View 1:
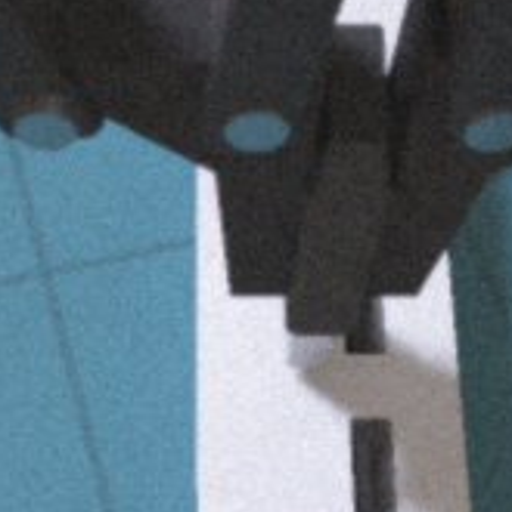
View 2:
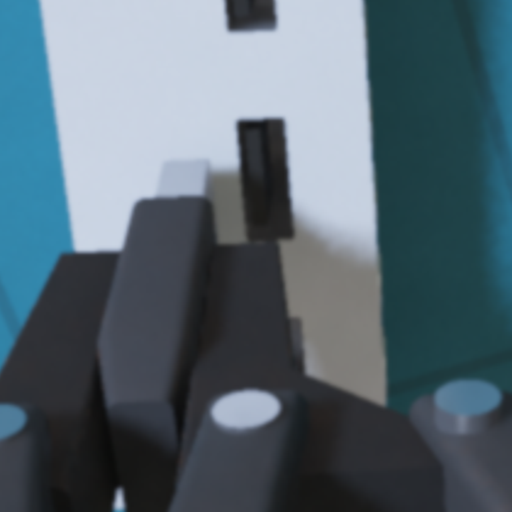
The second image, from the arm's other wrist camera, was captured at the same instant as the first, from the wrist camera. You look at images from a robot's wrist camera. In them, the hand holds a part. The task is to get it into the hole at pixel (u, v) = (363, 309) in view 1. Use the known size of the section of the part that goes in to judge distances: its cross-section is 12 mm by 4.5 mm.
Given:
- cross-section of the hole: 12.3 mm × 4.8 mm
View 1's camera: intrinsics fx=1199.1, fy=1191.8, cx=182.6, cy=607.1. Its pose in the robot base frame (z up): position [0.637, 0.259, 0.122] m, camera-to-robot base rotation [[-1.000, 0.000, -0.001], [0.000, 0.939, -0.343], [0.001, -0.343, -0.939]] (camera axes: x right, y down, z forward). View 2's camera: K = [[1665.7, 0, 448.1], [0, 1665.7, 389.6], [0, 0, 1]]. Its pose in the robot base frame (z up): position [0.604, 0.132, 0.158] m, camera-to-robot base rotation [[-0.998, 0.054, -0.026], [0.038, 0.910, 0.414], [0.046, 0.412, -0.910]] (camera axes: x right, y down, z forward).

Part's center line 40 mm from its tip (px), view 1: (354, 94)
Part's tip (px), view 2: (193, 216)
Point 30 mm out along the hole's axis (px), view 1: (409, 121)
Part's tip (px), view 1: (305, 318)
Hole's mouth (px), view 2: (265, 180)

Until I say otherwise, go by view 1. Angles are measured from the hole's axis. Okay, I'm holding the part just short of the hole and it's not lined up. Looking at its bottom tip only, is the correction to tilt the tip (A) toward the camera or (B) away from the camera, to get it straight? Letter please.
A

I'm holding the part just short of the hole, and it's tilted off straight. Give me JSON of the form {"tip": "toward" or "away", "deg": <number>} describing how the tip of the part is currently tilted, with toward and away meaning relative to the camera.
{"tip": "away", "deg": 7}
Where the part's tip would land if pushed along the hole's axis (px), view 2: (195, 209)

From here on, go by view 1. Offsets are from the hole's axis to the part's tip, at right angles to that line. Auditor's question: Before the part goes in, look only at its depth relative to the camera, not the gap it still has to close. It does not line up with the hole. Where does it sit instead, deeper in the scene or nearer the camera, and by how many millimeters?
Nearer the camera, 4 mm

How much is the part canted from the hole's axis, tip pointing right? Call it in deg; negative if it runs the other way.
-2
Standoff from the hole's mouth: 2 mm
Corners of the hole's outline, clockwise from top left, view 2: (234, 119), (285, 116), (295, 239), (246, 242)
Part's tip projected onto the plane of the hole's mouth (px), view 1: (303, 328)
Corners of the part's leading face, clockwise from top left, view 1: (284, 270), (323, 270), (326, 368), (286, 368)
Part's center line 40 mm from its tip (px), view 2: (150, 451)

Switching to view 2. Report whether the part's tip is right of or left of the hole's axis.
Left
